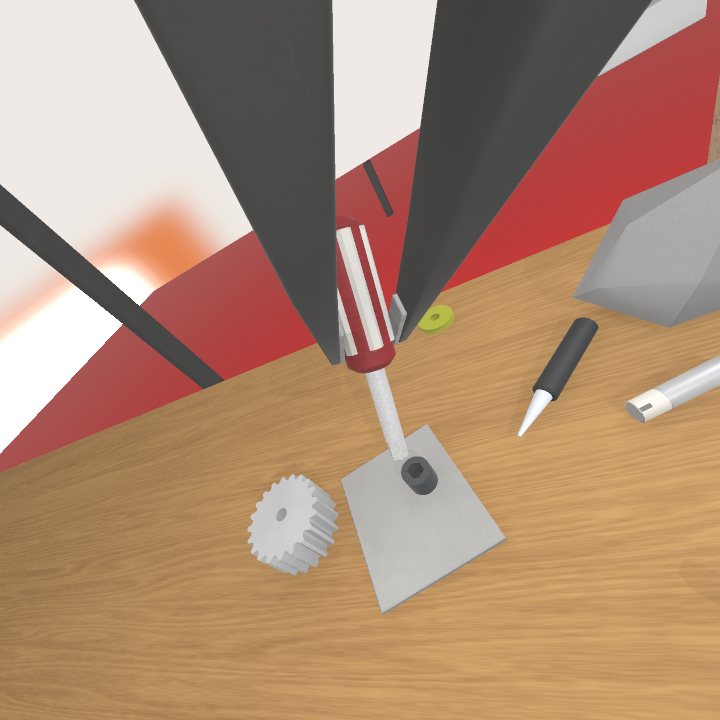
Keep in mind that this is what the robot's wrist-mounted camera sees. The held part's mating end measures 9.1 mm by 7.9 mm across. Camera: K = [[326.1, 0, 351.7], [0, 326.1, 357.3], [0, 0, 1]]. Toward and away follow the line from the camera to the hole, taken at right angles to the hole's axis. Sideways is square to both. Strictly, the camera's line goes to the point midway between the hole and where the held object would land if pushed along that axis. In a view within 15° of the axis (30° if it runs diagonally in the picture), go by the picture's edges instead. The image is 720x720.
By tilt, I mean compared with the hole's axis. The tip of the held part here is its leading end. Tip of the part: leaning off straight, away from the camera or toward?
Toward
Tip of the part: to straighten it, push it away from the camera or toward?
Away
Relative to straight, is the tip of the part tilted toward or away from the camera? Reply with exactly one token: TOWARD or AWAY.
TOWARD
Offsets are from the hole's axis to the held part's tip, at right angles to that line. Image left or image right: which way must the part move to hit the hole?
Image right
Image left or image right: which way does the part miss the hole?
Image left
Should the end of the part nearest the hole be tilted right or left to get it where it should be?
right
